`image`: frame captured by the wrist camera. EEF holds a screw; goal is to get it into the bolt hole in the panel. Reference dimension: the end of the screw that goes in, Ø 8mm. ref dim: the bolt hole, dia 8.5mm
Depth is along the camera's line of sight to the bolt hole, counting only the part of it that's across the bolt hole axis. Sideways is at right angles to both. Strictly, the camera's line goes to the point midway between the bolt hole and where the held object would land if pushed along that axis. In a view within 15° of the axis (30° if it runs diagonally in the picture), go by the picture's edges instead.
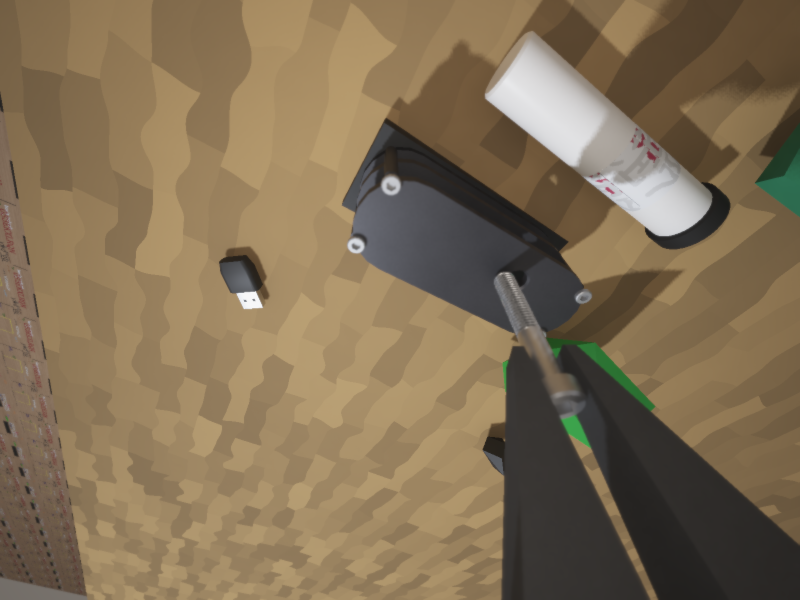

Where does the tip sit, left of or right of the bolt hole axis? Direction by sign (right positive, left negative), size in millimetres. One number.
-4.1
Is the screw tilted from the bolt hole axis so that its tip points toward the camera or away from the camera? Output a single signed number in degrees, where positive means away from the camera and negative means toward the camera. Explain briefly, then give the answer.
If it were straight, the screw would be seen about 39° from end-on
It's seen about 40° from end-on
Its rear end leans 40 - 39 = 1° away from the camera, so its tip points toward the camera
Answer: -1
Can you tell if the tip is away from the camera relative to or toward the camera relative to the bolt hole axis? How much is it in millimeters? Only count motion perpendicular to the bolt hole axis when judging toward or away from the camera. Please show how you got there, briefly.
Tip at [503, 279], bolt hole at [516, 281]
Gap along the axis ≈ 1.6 mm
Pushed straight in, it lands at [502, 277]
Its miss has a component of 8.9 px toward the camera
Scale that way ≈ 2.02 px/mm
Offset = 8.9 / 2.02 = 4.4 mm
Answer: toward, 4.4 mm
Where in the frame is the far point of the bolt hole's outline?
[520, 288]
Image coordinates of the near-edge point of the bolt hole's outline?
[513, 273]
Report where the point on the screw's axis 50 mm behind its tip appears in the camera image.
[555, 389]
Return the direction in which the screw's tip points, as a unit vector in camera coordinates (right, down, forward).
[-0.05, -0.63, 0.77]
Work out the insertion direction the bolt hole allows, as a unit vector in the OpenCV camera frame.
[-0.02, -0.62, 0.79]
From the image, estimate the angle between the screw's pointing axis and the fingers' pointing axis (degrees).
0°
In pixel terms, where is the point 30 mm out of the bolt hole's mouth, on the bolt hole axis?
[543, 335]
